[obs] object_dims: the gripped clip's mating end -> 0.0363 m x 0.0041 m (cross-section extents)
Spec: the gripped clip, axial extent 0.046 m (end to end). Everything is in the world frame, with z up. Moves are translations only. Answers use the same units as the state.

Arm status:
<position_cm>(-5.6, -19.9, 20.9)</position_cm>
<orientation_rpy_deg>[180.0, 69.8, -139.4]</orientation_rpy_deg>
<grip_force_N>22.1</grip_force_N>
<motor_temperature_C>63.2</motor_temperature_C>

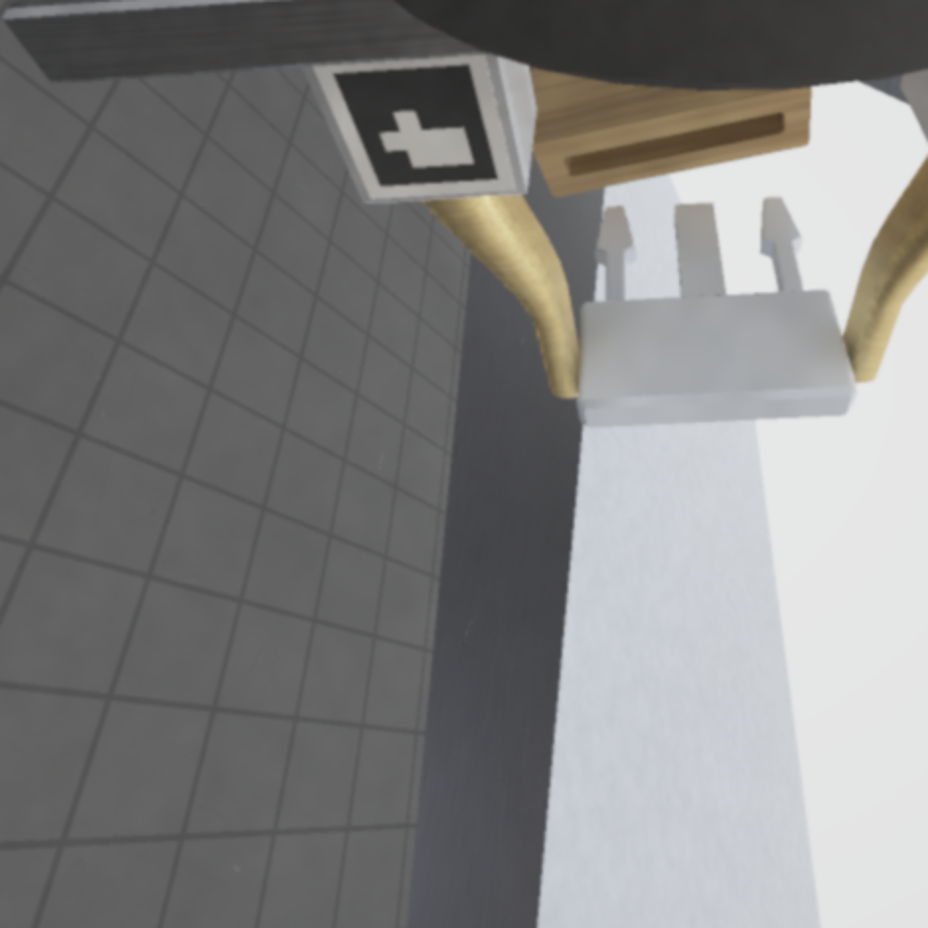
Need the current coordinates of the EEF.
(-5.6, -19.9, 20.9)
